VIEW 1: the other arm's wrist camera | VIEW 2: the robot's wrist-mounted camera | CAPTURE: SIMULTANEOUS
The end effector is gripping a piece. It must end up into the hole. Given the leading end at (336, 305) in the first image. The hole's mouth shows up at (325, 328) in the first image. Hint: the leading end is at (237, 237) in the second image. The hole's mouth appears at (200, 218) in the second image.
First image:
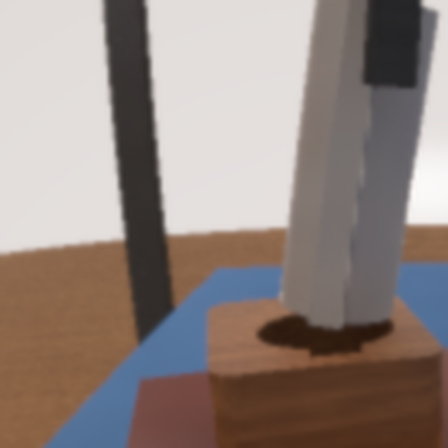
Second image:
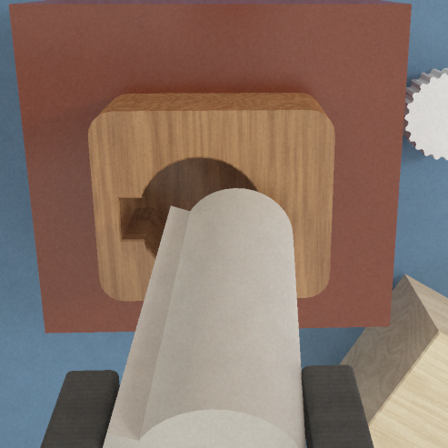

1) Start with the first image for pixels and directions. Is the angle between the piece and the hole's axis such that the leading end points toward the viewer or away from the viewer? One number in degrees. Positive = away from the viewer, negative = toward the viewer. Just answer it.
1.9
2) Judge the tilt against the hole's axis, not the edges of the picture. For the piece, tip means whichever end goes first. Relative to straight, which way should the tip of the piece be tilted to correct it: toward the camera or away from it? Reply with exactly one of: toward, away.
toward
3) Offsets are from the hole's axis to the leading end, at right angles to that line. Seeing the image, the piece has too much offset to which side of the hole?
The right
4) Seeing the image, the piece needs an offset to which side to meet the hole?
The left
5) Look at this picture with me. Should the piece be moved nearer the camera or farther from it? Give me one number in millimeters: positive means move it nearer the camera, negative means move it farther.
+11 mm
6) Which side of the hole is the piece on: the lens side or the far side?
the far side
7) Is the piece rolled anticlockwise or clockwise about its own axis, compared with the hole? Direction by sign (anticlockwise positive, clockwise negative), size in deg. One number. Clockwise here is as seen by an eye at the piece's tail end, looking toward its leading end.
-17.2
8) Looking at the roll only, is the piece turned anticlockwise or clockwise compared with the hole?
Clockwise
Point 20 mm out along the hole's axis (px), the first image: (321, 251)
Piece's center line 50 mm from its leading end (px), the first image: (361, 119)
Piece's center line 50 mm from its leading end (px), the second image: (227, 358)
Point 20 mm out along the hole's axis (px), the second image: (197, 245)
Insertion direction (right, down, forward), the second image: [-0.04, -0.31, 0.95]
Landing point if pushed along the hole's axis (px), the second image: (237, 233)
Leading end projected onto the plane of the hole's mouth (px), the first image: (336, 316)
